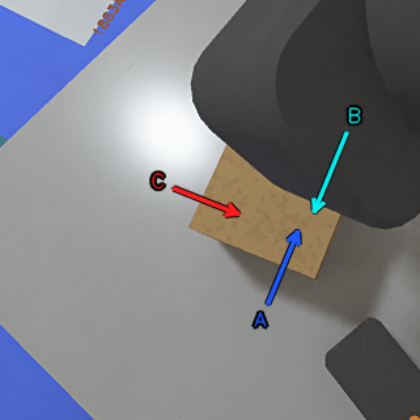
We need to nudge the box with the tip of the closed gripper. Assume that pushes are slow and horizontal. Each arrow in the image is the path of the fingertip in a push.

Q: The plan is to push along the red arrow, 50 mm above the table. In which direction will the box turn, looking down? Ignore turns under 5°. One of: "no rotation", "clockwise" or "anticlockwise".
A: anticlockwise
